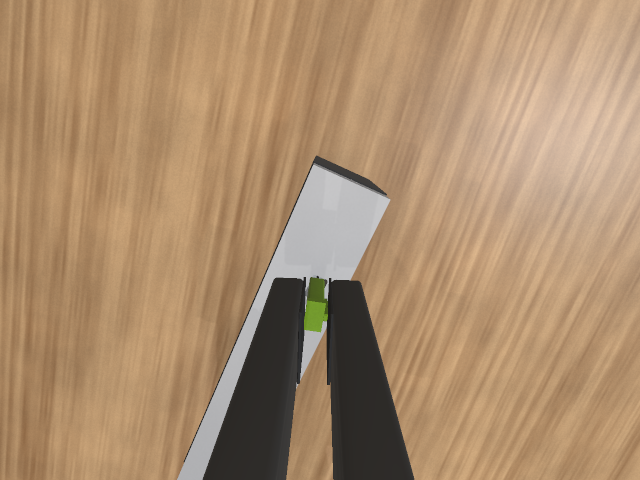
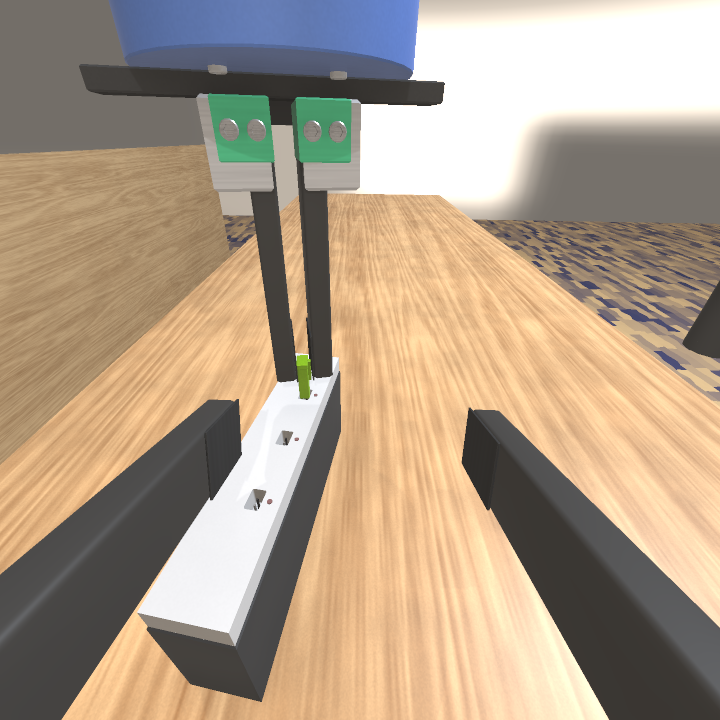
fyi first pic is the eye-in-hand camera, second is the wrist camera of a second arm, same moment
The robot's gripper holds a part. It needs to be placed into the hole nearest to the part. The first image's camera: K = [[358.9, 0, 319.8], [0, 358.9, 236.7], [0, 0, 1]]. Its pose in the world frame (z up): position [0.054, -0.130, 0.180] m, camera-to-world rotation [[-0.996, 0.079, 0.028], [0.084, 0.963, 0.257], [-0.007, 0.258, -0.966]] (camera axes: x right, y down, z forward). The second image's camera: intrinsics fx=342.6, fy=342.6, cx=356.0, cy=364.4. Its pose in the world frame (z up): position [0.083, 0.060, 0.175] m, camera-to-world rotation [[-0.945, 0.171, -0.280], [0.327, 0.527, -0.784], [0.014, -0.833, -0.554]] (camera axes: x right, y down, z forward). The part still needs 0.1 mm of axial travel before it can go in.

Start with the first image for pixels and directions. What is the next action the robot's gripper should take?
Turn the part 15° clockwise, as seen from its rear end. Then push it straight in.
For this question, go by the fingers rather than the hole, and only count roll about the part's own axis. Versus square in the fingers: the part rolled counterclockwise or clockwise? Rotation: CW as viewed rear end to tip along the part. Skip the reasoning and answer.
Clockwise
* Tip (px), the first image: (315, 288)
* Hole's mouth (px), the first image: (315, 287)
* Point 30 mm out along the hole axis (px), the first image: (313, 331)
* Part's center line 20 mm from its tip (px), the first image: (314, 315)
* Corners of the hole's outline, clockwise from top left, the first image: (313, 274), (328, 280), (318, 301), (303, 295)
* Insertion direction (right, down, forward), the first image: [0.01, -0.26, 0.97]
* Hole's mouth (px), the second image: (305, 394)
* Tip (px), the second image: (305, 394)
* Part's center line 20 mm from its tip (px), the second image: (302, 362)
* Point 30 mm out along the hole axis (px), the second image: (300, 344)
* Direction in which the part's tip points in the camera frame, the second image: [-0.01, 0.83, 0.55]
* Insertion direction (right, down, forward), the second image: [-0.01, 0.83, 0.55]
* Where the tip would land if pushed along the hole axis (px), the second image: (305, 394)
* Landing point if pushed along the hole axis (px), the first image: (315, 288)
